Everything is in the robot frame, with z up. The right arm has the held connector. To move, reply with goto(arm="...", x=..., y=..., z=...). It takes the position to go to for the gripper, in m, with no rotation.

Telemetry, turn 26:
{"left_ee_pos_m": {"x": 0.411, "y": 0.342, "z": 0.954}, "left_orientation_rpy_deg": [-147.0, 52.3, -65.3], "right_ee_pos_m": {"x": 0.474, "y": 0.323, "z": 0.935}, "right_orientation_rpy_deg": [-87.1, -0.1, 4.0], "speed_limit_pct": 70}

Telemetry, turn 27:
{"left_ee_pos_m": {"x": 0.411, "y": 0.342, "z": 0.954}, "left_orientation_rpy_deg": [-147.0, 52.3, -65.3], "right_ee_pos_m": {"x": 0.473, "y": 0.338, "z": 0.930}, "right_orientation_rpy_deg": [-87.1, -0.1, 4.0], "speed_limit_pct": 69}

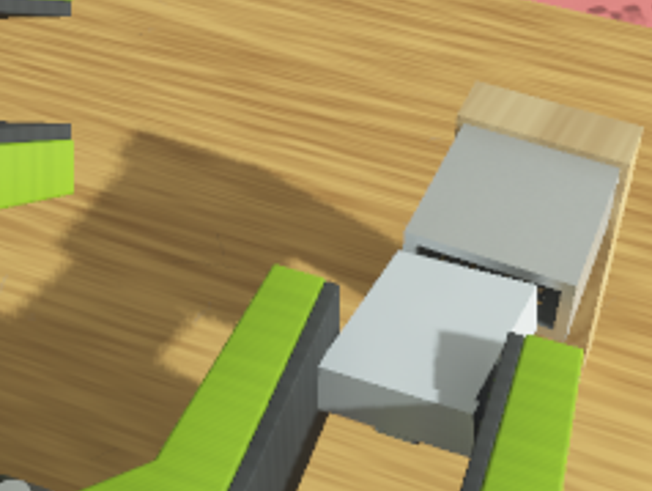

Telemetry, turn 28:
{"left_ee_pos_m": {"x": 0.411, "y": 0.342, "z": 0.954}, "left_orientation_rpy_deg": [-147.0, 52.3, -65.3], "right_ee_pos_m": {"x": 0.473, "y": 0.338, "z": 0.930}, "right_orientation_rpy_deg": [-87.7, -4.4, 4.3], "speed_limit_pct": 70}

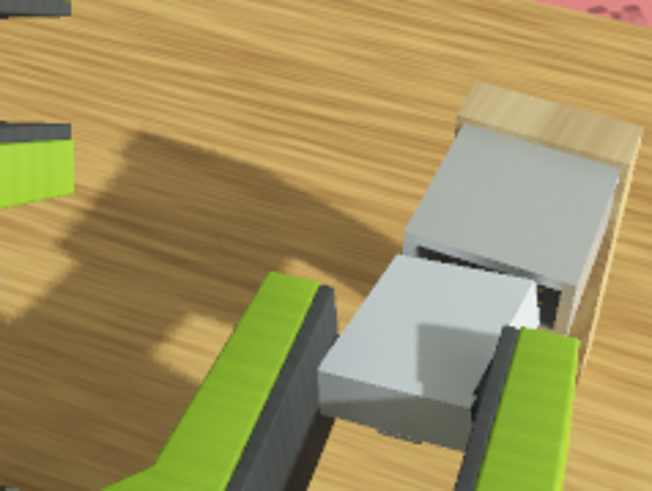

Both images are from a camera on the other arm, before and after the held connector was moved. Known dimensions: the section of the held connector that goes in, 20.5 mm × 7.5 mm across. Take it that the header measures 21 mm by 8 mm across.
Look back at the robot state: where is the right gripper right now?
{"x": 0.473, "y": 0.338, "z": 0.930}

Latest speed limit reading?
70%
